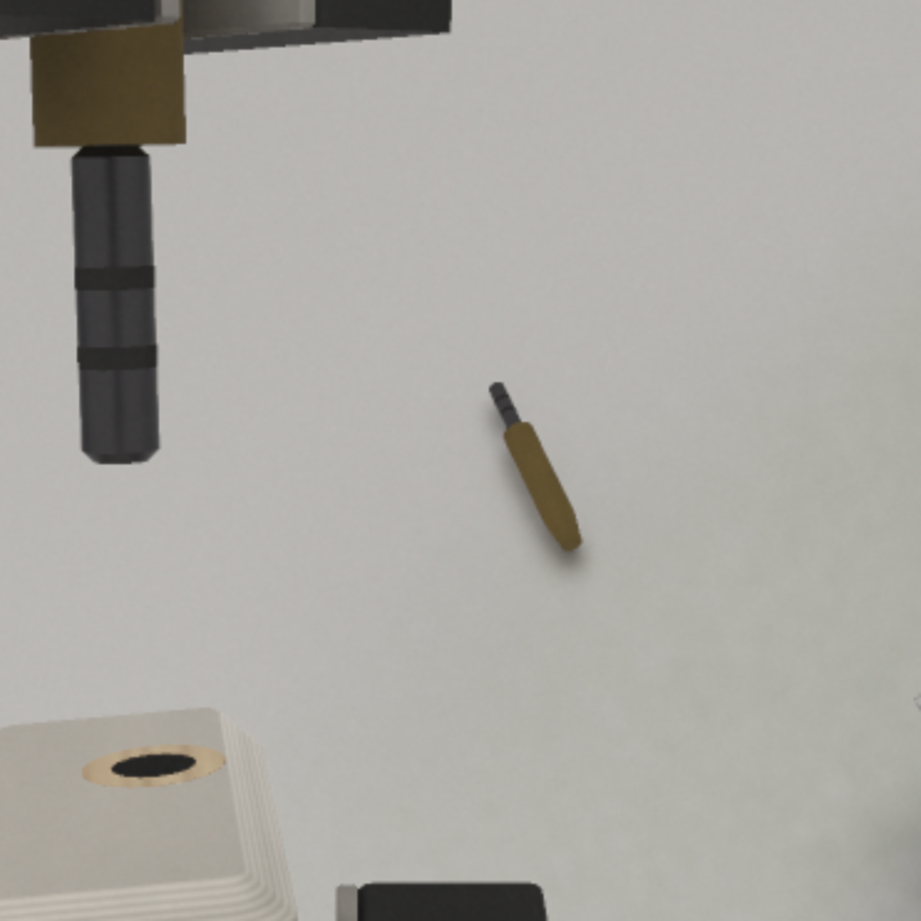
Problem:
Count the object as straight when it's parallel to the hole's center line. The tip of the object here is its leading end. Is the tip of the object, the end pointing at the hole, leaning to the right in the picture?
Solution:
No
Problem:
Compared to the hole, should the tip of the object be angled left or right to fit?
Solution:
Right.
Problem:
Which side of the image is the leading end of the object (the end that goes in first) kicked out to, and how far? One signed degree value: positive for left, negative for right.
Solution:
2.7°
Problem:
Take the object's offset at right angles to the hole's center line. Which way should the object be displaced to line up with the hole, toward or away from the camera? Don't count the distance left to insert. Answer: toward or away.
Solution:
away
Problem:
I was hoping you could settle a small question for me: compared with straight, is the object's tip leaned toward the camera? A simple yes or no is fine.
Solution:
Yes
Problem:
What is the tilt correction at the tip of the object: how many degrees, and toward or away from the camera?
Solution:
2.2° away from the camera
